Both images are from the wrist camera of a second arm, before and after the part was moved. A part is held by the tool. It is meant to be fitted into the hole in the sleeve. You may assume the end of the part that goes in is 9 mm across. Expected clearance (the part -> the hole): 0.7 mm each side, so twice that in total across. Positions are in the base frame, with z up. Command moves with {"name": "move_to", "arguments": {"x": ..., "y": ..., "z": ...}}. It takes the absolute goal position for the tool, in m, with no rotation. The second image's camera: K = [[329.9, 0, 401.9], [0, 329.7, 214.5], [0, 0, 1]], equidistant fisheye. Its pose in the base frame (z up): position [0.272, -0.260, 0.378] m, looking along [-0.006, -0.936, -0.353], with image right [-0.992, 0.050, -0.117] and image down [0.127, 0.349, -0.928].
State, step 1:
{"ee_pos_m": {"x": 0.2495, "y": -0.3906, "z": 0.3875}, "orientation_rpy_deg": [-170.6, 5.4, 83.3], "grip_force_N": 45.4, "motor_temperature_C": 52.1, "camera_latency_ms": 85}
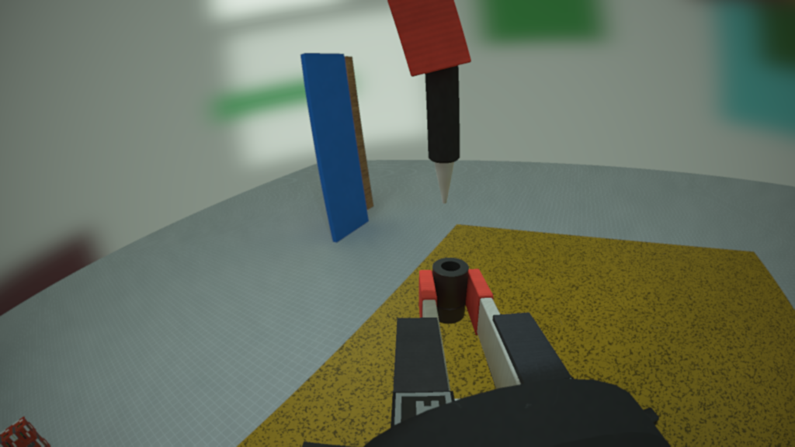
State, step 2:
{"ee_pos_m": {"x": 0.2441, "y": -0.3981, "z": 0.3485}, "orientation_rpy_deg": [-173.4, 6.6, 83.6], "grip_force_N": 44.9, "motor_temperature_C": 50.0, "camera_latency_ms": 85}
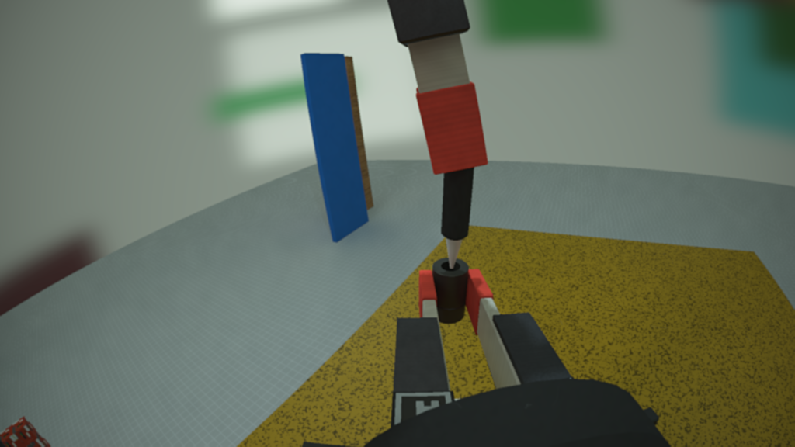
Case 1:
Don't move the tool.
{"name": "move_to", "arguments": {"x": 0.2441, "y": -0.3981, "z": 0.3485}}
